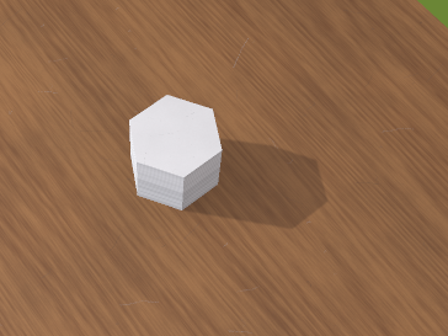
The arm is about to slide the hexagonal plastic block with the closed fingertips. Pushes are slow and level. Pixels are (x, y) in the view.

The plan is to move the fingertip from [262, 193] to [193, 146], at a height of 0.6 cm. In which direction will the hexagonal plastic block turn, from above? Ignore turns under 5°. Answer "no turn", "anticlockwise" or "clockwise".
anticlockwise
